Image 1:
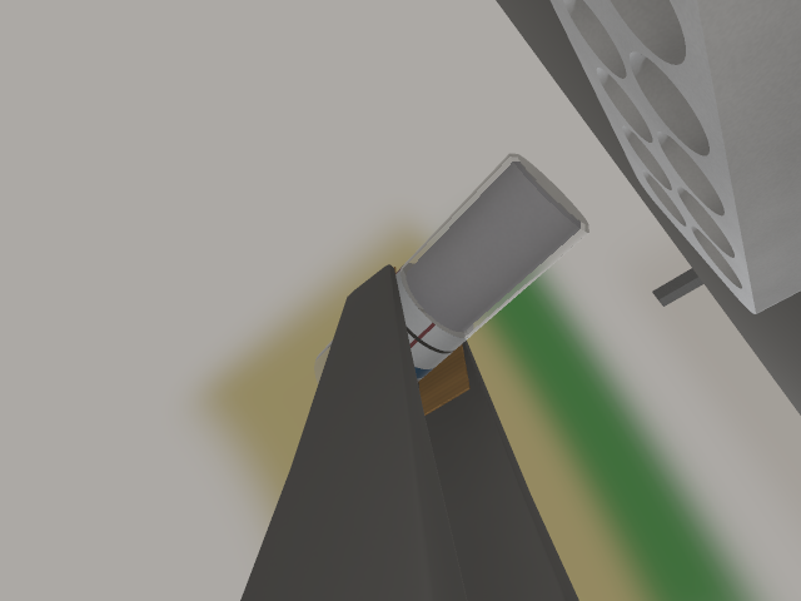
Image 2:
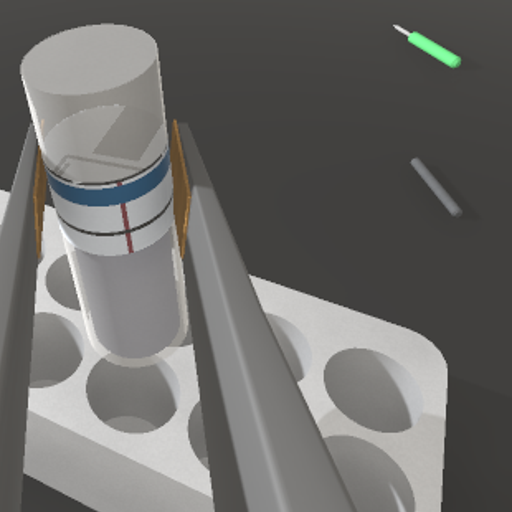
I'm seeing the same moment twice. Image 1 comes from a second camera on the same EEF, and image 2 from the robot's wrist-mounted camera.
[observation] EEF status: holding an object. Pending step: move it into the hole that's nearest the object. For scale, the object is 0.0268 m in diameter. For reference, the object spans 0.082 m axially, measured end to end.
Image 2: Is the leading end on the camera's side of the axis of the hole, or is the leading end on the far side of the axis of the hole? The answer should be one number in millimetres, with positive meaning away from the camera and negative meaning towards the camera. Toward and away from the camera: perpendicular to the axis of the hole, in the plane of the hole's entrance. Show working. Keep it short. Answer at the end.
Image 2: leading end at [137, 325], hole at [133, 388]
Image 1: leading end at [552, 189], hole at [667, 104]
Let g be the gap along the axis, d the offset away from image 2's camera, and s the offset to the right in image 2
s ≈ 0.0 mm
In image 2 it looks 15.8 mm out along the axis: 0.55 g + 0.84 d = 15.8
In image 1 it looks 28.2 mm out along the axis: 0.98 g + 0.16 d - 0.12 s = 28.2
Solving: g = 28.8 mm, d = 0.0 mm
Answer: 0.0
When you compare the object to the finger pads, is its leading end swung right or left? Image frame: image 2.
Right
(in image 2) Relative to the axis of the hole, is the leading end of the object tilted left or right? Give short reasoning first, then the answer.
Leading end at [137, 325]
50 mm back along its center line: [111, 182]
If it were straight, that would be at [147, 179]
The difference has a component of 35.5 px left
At about 4.52 px/mm, that's 35.5 / 4.52 = 7.9 mm
Its tail end leans asin(7.9 / 50) = 9° that way, so its leading end points right
Answer: Right
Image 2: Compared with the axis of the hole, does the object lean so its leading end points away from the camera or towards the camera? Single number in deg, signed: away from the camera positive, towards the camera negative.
1
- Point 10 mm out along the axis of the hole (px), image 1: [625, 136]
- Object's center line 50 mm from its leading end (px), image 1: [417, 319]
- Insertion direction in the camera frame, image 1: [0.74, -0.55, -0.39]
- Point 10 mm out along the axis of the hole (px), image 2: [134, 367]
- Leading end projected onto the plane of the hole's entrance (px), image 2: [133, 388]
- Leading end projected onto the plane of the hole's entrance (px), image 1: [667, 104]
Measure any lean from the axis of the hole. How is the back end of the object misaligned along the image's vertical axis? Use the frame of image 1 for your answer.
Tilted down
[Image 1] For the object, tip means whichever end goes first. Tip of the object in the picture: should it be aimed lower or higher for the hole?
lower
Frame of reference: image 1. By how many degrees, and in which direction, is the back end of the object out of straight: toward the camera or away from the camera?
4°, away from the camera
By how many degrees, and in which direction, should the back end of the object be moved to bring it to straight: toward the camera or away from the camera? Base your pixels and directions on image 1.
4°, toward the camera
